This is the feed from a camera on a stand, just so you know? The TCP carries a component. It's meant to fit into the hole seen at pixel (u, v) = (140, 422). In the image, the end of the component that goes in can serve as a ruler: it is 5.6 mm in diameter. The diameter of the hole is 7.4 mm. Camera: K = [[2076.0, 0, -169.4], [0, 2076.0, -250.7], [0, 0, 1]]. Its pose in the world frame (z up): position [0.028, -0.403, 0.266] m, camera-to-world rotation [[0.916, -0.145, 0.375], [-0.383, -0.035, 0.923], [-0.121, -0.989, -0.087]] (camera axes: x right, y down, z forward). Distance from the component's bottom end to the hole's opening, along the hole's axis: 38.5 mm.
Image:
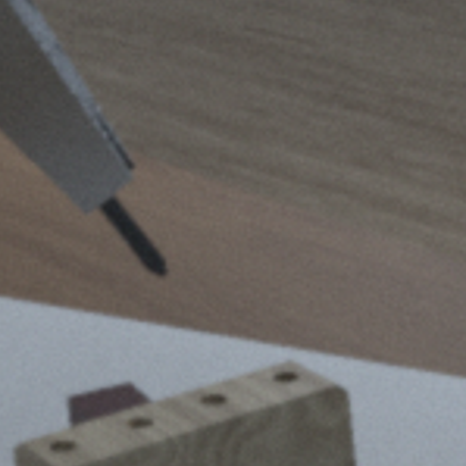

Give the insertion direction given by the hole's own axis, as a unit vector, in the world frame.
[0.00, 0.00, -1.00]

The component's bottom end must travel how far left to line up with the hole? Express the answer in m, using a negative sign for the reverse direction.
0.0109

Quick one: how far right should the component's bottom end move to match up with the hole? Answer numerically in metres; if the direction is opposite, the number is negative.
-0.0109

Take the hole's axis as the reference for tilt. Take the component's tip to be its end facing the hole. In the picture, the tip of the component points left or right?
right

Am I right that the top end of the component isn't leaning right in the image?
Yes

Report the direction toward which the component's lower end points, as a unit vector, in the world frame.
[0.40, -0.39, -0.83]

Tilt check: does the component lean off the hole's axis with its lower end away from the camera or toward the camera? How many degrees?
Toward, 10°

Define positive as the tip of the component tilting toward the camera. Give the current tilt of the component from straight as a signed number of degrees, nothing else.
10

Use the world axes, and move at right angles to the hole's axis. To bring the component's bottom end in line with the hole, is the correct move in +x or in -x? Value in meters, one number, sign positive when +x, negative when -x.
-0.0113

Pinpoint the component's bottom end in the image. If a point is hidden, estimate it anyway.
(164, 275)

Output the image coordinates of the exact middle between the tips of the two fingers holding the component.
(111, 189)

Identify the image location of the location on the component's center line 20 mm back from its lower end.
(117, 215)

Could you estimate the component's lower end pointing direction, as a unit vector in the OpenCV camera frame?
[0.62, 0.78, -0.14]

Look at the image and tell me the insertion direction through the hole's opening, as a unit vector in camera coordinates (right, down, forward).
[0.12, 0.99, 0.09]

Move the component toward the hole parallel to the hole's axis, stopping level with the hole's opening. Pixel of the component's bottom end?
(180, 413)
